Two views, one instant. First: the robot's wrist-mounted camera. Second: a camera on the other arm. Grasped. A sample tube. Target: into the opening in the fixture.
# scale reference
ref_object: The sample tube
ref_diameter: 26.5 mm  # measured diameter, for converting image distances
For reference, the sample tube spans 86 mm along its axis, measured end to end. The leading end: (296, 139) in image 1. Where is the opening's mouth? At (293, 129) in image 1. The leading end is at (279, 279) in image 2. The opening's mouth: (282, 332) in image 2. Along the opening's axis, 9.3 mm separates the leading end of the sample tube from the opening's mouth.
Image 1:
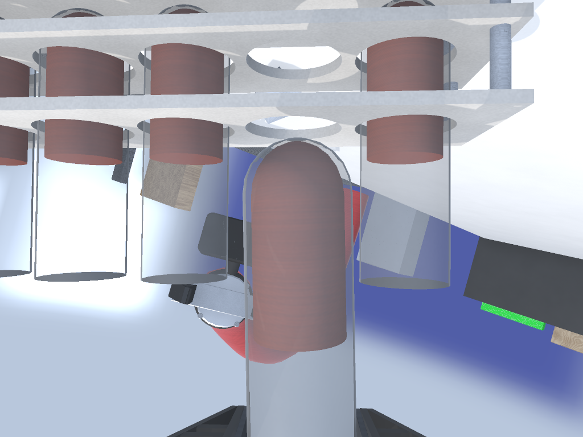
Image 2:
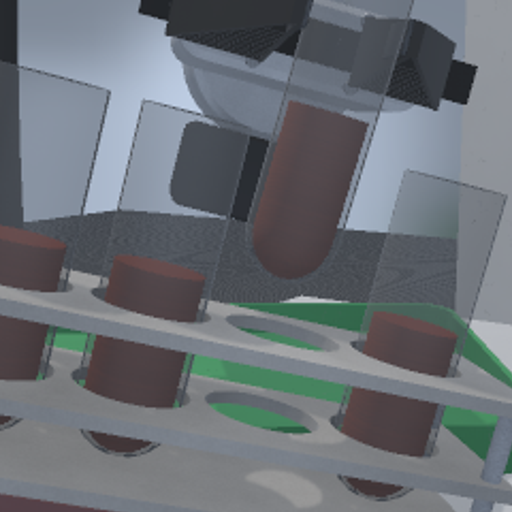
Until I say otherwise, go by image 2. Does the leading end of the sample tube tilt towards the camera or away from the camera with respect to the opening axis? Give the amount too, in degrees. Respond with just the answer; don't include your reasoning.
Away, 1°
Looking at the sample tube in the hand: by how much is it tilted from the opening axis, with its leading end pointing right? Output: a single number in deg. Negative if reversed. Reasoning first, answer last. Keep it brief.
Leading end at (279, 279)
50 mm back along its center line: (331, 104)
If it were straight, that would be at (325, 102)
The difference has a component of 5.8 px right
At about 3.68 px/mm, that's 5.8 / 3.68 = 1.6 mm
Its rear end leans asin(1.6 / 50) = 2° that way, so its leading end points left
=> -2
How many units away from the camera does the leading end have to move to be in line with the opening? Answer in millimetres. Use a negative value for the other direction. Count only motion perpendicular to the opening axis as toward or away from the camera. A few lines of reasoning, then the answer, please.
Image 2: leading end at (279, 279), opening at (282, 332)
Image 1: leading end at (296, 139), opening at (293, 129)
Let g be the gap along the axis, d the offset away from image 2's camera, and s the offset to the right in image 2
s ≈ -4.4 mm
In image 2 it looks 14.1 mm out along the axis: 0.98 g + 0.18 d = 14.1
In image 1 it looks 2.4 mm out along the axis: 0.97 g - 0.23 d + 0.04 s = 2.4
Solving: g = 9.3 mm, d = 27.9 mm
=> -27.9
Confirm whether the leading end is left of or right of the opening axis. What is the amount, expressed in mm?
Left, 4.4 mm
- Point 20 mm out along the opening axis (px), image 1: (292, 193)
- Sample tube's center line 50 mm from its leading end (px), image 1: (300, 345)
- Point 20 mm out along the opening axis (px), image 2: (303, 255)
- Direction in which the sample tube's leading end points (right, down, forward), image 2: [-0.28, 0.95, 0.16]
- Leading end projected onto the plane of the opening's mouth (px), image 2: (271, 311)
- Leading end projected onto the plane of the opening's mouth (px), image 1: (296, 101)
